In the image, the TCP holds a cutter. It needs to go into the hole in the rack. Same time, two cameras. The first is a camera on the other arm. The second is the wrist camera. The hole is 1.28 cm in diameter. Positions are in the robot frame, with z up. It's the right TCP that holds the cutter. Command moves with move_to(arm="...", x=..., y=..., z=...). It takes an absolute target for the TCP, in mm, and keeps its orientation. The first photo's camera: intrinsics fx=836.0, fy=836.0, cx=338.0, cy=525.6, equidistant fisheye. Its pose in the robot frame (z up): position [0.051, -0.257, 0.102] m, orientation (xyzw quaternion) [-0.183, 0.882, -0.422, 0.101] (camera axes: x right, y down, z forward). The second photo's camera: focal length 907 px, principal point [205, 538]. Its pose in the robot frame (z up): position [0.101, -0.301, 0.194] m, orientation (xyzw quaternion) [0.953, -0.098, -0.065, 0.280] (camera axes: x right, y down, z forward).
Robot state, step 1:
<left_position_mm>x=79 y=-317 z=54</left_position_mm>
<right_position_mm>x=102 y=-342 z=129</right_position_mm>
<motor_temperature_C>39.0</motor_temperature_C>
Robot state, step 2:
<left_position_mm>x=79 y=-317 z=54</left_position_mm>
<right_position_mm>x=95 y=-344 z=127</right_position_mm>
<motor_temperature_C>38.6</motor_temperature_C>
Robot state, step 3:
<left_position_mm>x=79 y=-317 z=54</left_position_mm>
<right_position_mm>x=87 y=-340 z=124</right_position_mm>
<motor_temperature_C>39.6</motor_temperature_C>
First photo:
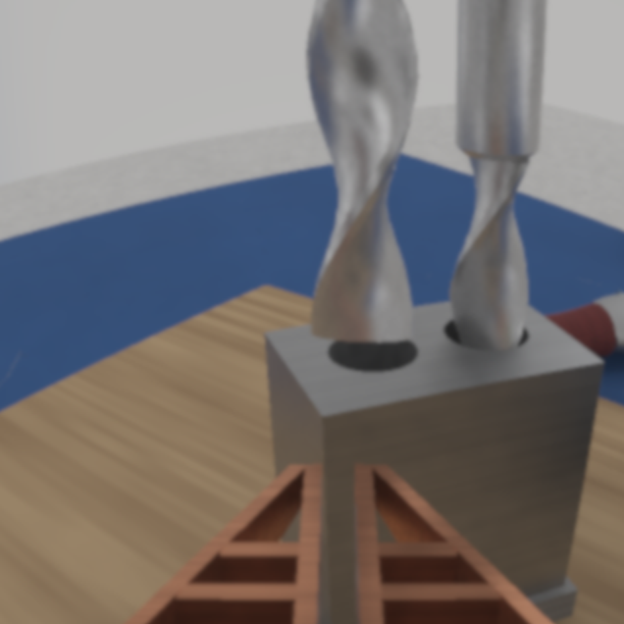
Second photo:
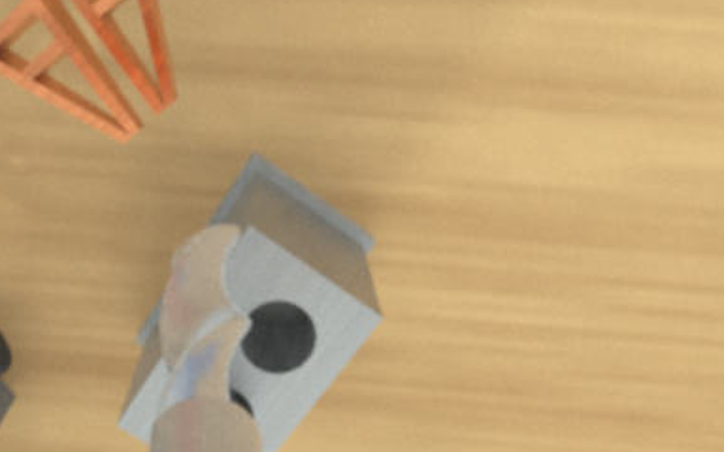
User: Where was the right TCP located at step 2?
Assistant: x=95 y=-344 z=127
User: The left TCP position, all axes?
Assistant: x=79 y=-317 z=54
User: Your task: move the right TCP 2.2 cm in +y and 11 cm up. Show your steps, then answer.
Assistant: Now at x=87 y=-340 z=124
Move by x=0 y=22 z=110
x: 87 + 0 = 87
y: -340 + 22 = -318
z: 124 + 110 = 234
Answer: move_to(arm="right", x=87, y=-318, z=234)
